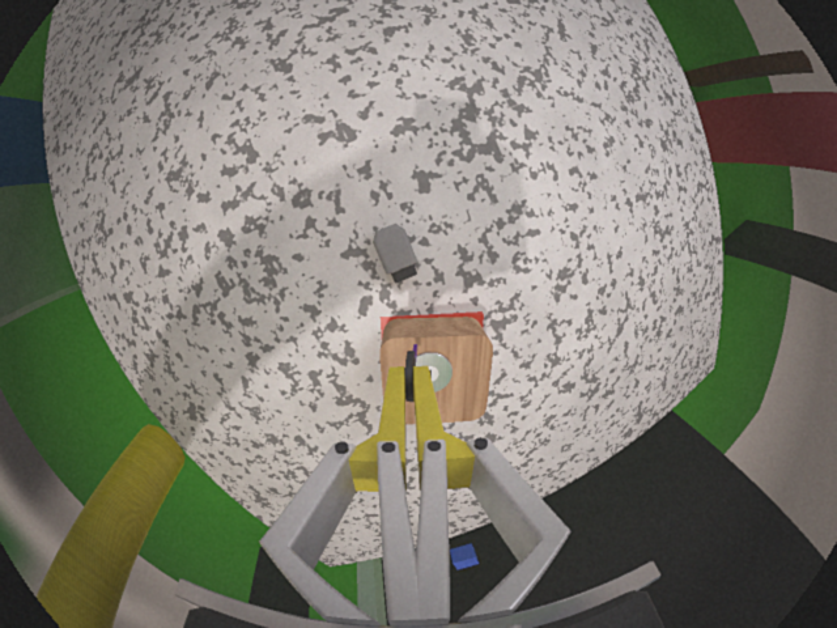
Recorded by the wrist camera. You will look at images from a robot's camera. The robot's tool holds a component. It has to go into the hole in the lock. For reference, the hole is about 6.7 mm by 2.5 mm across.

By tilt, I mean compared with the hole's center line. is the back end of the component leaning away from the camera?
no

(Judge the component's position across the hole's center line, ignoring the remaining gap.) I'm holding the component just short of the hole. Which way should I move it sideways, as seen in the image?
Right.

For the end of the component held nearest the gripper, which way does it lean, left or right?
left

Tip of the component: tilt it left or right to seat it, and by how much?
Left by 6°

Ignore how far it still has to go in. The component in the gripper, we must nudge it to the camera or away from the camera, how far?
Away from the camera, 22.7 mm.

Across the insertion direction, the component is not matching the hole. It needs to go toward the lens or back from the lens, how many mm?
Back from the lens, 22.7 mm.

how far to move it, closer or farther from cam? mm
farther, 22.7 mm
